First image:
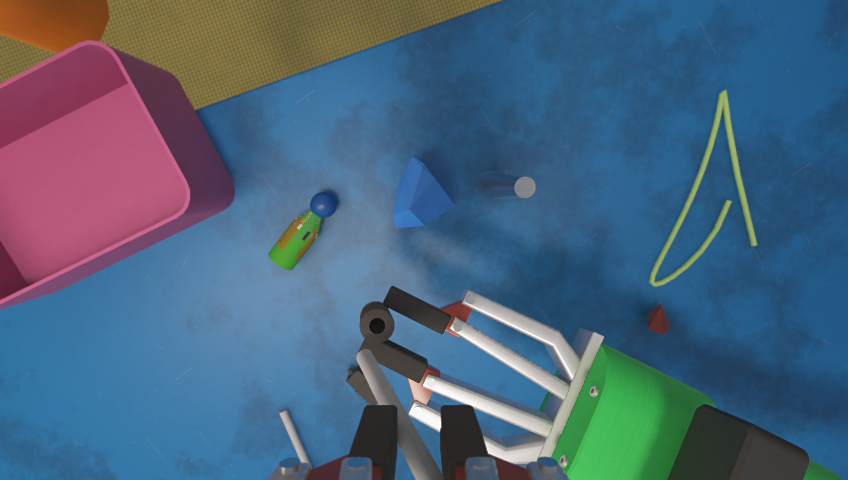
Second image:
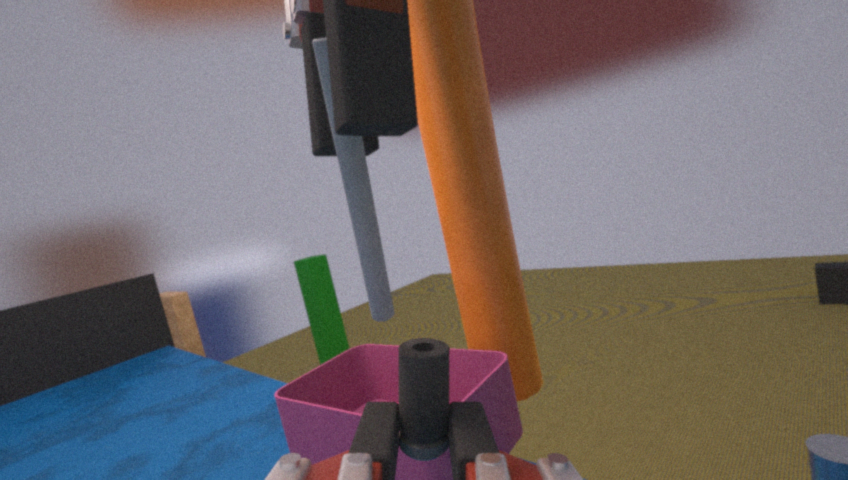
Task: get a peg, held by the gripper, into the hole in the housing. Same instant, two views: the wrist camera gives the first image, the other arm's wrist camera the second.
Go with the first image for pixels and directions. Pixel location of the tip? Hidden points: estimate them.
(364, 356)
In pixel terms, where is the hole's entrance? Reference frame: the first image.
(377, 326)
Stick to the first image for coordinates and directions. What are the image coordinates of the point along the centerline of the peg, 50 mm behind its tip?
(403, 429)
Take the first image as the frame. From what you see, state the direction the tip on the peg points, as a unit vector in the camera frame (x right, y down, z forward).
[-0.38, -0.22, 0.90]
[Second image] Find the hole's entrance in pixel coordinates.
(424, 346)
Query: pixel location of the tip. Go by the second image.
(383, 315)
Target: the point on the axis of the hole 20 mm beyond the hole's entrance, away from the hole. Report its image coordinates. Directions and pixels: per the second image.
(424, 283)
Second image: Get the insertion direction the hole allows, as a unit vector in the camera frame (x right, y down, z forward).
[0.00, 0.99, 0.13]
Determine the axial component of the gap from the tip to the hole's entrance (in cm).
1.00 cm
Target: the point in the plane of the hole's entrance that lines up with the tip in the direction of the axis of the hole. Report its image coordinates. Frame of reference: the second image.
(383, 346)
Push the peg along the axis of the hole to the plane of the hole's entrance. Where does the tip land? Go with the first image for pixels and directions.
(364, 350)
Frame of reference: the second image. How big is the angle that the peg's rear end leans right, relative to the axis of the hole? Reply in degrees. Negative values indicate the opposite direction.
-8
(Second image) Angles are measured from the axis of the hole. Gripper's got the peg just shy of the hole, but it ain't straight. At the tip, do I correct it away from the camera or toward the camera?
Toward
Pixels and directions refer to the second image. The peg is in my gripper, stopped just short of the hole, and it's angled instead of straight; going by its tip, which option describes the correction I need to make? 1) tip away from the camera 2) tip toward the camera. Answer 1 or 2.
2
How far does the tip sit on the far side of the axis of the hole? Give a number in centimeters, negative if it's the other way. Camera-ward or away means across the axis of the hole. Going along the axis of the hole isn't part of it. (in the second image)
0.09
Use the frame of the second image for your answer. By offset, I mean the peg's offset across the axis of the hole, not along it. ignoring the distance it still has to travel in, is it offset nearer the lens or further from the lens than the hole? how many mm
further from the lens, 0.9 mm
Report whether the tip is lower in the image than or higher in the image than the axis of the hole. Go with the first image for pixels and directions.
lower
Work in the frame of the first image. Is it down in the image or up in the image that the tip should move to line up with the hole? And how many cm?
up, 1.09 cm
